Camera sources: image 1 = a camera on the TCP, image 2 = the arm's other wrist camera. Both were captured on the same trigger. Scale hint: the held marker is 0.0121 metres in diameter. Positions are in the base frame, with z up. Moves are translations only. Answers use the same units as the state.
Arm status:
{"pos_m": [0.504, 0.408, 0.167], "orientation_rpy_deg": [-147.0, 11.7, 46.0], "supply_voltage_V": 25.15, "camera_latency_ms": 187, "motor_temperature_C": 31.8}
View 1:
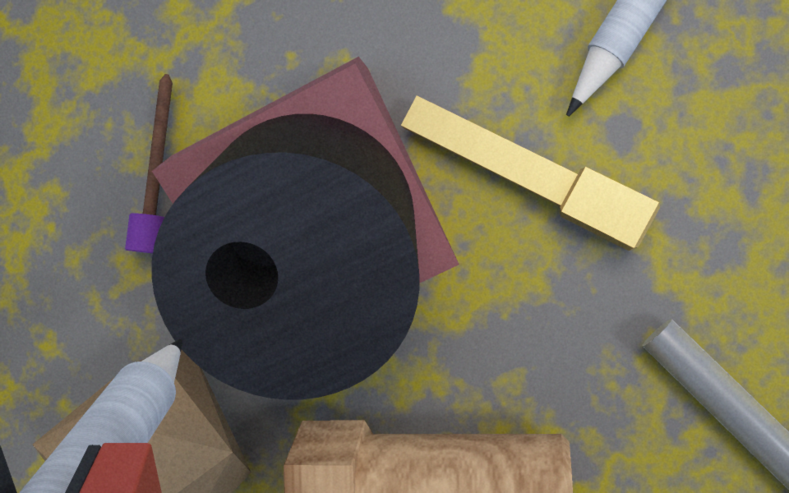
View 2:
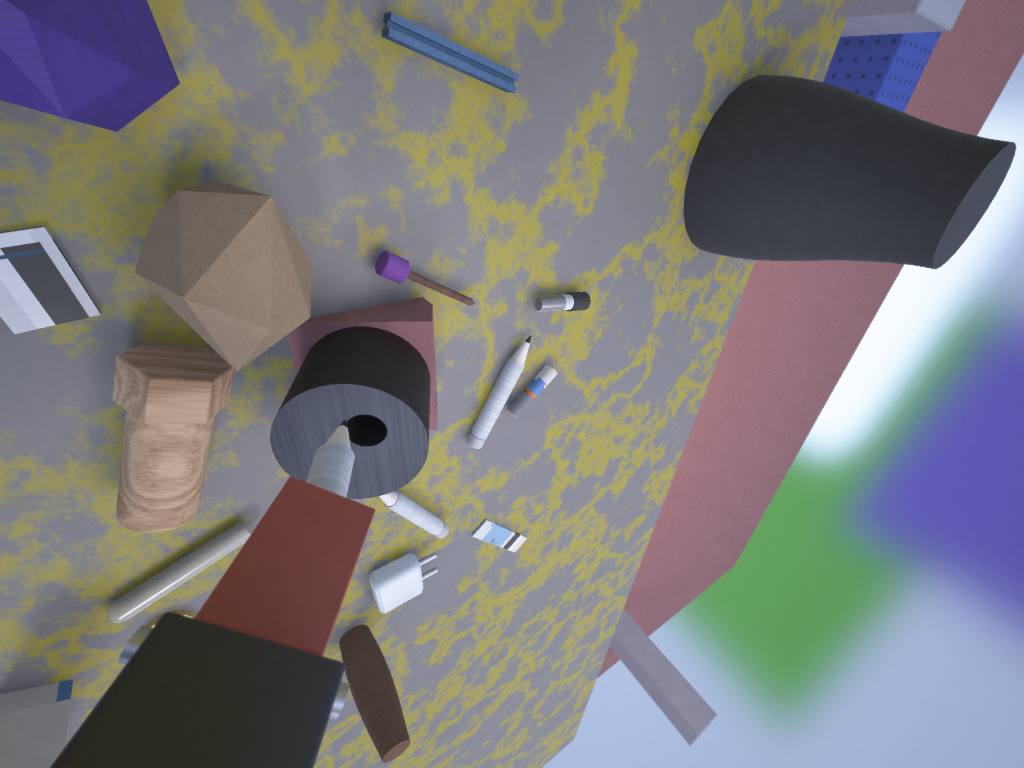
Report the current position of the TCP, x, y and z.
[0.504, 0.408, 0.167]
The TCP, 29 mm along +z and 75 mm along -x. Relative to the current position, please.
[-0.075, 0.000, 0.029]
